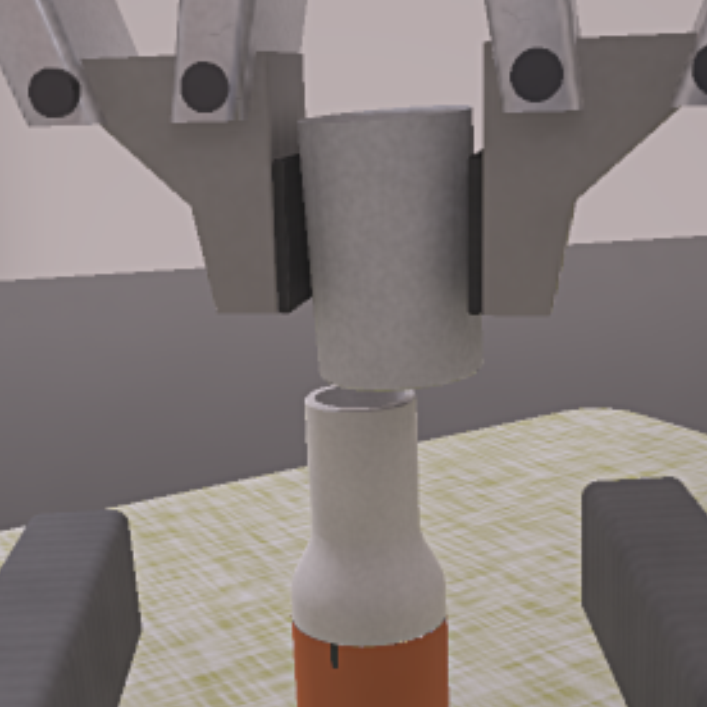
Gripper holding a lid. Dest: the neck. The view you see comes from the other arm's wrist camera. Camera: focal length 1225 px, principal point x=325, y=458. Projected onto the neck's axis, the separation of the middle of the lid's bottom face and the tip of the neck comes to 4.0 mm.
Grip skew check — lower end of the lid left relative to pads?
no
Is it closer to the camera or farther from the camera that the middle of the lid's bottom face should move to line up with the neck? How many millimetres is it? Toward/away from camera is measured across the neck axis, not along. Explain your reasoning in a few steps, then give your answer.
Lower end at x=401, y=368, neck at x=360, y=395
Gap along the axis ≈ 4.0 mm
Pushed straight on, it lands at x=402, y=406
Its miss has a component of 12.2 px closer to the camera
Scale that way ≈ 2.39 px/mm
Offset = 12.2 / 2.39 = 5.1 mm
=> farther, 5.1 mm
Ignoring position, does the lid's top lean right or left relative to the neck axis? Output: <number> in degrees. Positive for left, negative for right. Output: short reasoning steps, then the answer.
Lower end at x=401, y=368
20 mm back along its center line: x=388, y=173
If it were straight, that would be at x=395, y=172
The difference has a component of 7.1 px left
At about 10.1 px/mm, that's 7.1 / 10.1 = 0.7 mm
Its top leans asin(0.7 / 20) = 2° that way, so its lower end points right
=> +2
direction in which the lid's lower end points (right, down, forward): [0.08, 0.94, 0.32]
